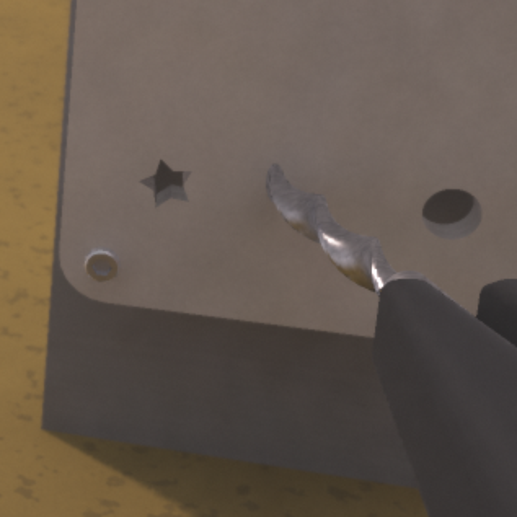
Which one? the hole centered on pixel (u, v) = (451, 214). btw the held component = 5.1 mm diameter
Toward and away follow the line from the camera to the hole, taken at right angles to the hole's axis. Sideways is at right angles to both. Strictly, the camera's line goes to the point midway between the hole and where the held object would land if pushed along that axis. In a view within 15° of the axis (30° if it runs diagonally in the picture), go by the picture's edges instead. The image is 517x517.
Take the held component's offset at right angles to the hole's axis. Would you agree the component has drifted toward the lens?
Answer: Yes

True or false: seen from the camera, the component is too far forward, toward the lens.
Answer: True

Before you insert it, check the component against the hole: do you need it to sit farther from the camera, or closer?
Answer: Farther

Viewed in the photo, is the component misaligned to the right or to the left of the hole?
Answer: Left

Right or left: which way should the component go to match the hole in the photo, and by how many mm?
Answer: Right, 17.4 mm

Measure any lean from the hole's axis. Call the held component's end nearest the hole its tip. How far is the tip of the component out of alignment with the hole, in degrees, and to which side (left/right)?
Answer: 17 degrees, left
